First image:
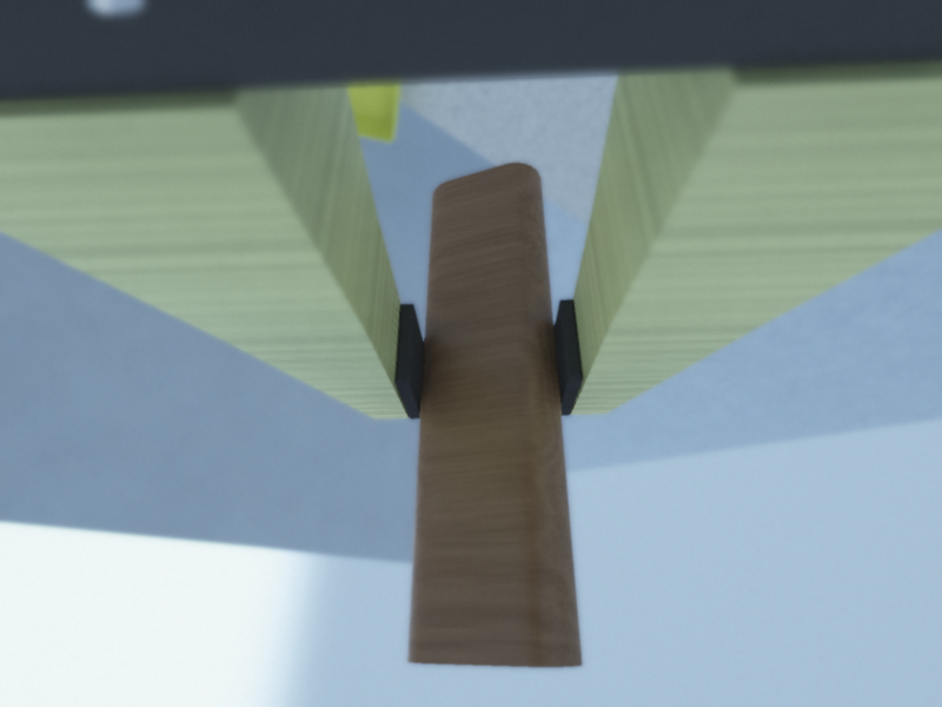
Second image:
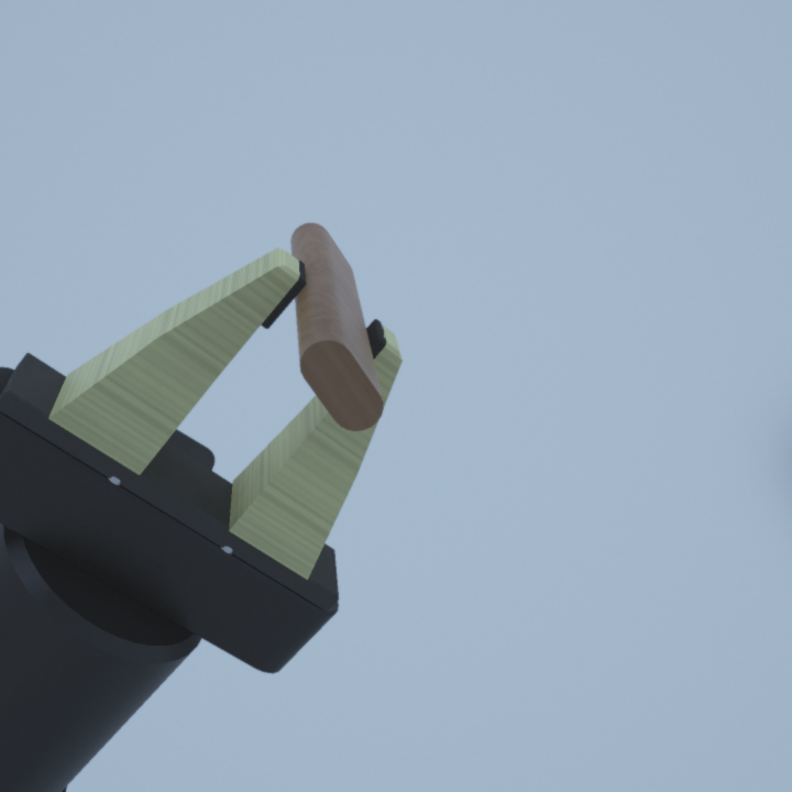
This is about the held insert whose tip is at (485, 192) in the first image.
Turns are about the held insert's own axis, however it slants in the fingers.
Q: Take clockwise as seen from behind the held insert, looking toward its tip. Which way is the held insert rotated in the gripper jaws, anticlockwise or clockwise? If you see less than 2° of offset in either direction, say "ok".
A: anticlockwise
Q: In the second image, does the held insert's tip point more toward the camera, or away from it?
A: toward
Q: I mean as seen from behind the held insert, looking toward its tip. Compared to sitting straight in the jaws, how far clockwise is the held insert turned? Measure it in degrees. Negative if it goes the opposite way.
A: -18
